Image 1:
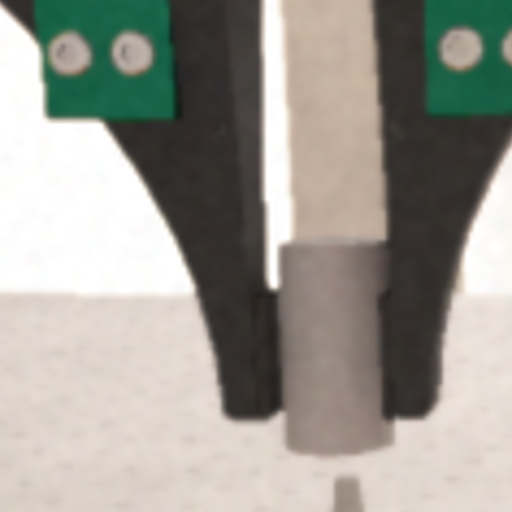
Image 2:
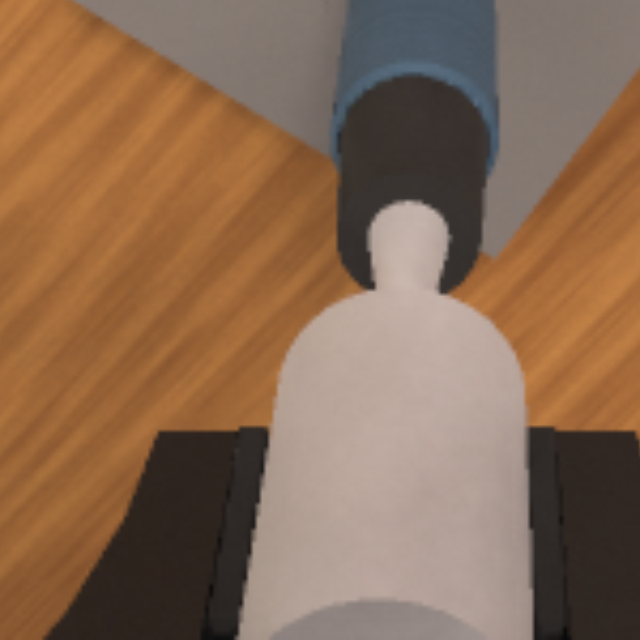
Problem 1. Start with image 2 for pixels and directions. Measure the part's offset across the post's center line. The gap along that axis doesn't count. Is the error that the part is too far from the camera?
Yes
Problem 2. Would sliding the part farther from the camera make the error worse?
Yes
